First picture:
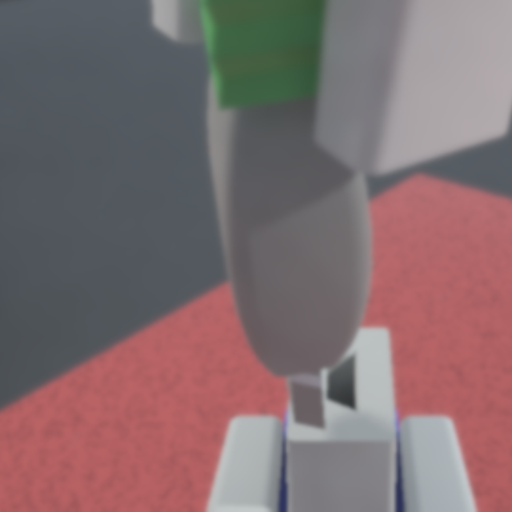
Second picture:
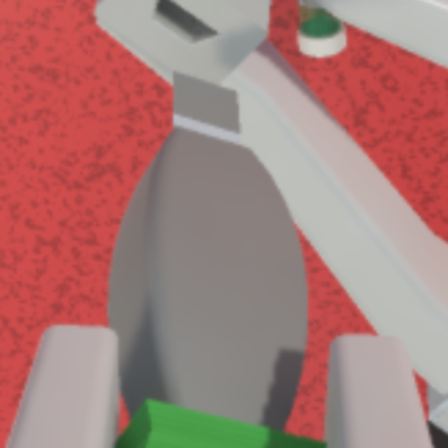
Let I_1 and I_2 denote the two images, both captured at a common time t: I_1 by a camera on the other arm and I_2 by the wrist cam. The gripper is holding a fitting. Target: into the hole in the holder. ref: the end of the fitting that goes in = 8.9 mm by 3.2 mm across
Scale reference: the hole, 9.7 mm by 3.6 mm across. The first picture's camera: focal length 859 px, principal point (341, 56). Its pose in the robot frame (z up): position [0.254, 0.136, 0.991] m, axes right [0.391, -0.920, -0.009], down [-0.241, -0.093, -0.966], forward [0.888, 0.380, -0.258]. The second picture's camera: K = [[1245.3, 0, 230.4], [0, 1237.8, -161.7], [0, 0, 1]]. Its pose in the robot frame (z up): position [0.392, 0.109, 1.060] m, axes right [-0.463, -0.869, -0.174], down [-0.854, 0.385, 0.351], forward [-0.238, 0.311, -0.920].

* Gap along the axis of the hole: 3.2 mm
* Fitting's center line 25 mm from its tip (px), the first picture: (289, 238)
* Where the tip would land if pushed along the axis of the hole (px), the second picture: (202, 73)

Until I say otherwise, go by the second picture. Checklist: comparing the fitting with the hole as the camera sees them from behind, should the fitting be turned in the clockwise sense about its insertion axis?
Yes

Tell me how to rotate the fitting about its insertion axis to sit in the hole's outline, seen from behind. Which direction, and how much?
Clockwise, 12.5 degrees

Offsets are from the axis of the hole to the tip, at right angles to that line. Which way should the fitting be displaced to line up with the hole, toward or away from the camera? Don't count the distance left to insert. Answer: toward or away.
toward
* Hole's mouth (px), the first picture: (341, 379)
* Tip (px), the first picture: (303, 400)
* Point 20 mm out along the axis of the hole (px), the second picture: (161, 123)
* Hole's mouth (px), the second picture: (180, 23)

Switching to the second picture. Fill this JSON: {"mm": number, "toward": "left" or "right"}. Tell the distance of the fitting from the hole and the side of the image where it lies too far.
{"mm": 3.8, "toward": "right"}
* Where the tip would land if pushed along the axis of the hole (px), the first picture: (304, 421)

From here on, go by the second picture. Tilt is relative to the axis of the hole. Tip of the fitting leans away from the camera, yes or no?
No

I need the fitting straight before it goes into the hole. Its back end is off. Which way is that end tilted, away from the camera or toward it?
Away from the camera.
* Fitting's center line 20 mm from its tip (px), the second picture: (204, 215)
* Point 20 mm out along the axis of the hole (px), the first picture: (341, 241)

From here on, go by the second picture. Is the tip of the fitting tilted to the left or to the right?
The tip is tilted to the left.

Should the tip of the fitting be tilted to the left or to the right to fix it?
The tip should be tilted to the right.
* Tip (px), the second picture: (200, 89)
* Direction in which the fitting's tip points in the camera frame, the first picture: [0.03, 0.85, 0.53]

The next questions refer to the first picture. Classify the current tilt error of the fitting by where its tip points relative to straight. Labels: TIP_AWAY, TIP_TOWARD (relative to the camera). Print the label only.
TIP_AWAY

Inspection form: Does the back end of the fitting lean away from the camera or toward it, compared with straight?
The back end leans 10.0° toward the camera.
